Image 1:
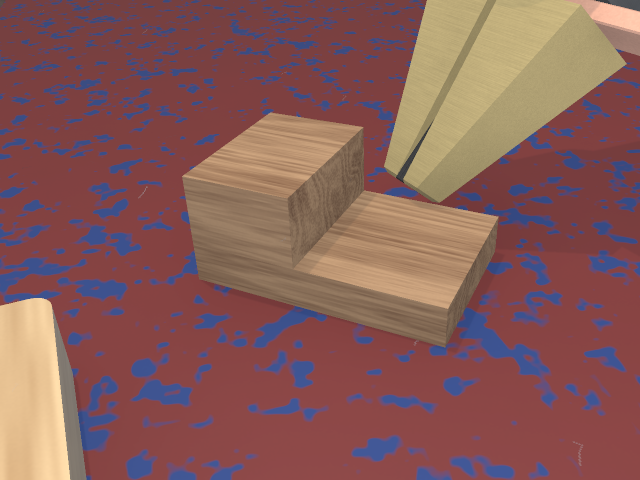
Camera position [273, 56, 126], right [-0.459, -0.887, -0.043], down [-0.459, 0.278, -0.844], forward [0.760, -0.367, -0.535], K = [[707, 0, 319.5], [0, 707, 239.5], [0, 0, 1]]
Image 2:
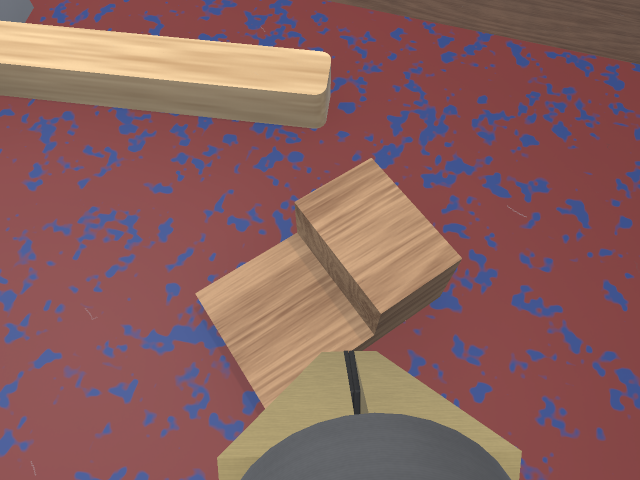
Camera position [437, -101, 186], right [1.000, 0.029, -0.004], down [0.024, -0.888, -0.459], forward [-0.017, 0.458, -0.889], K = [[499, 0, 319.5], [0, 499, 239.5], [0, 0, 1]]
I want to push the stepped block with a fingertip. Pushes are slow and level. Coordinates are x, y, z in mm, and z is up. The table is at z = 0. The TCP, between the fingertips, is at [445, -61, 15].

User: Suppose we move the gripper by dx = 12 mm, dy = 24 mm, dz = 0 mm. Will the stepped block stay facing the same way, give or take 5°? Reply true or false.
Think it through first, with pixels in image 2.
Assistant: The push goes from [348, 366] to [382, 301].
In image 2, it goes mostly up.
The center of mass is at [342, 274].
The push's line passes right of the center of mass.
Pushing up, right of the center of mass, turns it counterclockwise.
Answer: false

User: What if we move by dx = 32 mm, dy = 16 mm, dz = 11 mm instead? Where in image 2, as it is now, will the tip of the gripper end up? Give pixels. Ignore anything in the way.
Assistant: [446, 313]

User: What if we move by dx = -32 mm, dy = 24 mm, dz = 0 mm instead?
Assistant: [260, 297]

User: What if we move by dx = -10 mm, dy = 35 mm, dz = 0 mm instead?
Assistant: [323, 271]

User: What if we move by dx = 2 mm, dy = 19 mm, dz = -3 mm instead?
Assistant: [353, 316]
